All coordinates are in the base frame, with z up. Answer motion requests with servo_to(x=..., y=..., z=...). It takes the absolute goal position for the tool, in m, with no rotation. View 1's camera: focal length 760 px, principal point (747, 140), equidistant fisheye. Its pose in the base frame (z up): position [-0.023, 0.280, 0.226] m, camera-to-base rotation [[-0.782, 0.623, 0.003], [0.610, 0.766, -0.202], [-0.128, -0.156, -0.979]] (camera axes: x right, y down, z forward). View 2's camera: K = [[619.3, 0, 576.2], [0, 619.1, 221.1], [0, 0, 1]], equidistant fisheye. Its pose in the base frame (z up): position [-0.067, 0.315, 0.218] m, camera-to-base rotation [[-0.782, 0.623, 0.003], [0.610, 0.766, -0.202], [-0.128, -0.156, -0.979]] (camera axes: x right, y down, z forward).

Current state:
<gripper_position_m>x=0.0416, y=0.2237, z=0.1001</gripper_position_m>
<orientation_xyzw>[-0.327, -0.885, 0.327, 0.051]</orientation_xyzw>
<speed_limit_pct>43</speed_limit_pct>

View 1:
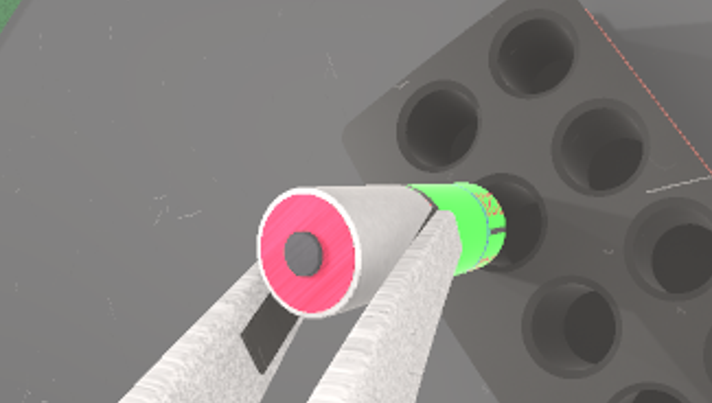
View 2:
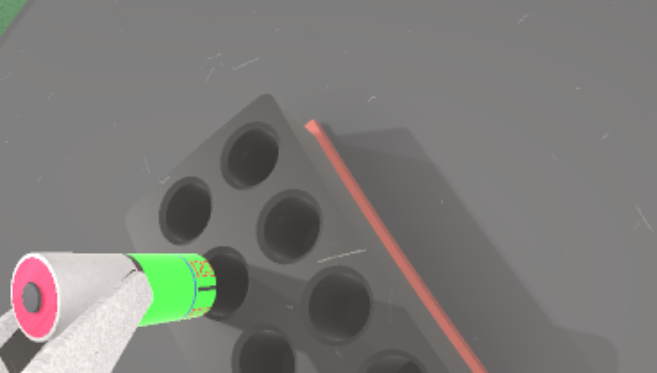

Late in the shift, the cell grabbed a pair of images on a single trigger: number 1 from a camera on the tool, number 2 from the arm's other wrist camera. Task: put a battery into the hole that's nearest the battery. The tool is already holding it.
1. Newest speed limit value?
43%
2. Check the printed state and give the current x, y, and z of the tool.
x=0.0416, y=0.2237, z=0.1001
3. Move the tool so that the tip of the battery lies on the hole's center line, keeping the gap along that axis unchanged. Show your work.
Now at x=0.0416, y=0.2237, z=0.1001
Move by x=-0.0057, y=0.0016, z=-0.0008
x: 0.0416 - 0.0057 = 0.0359
y: 0.2237 + 0.0016 = 0.2253
z: 0.1001 - 0.0008 = 0.0993
So: servo_to(x=0.0359, y=0.2253, z=0.0993)
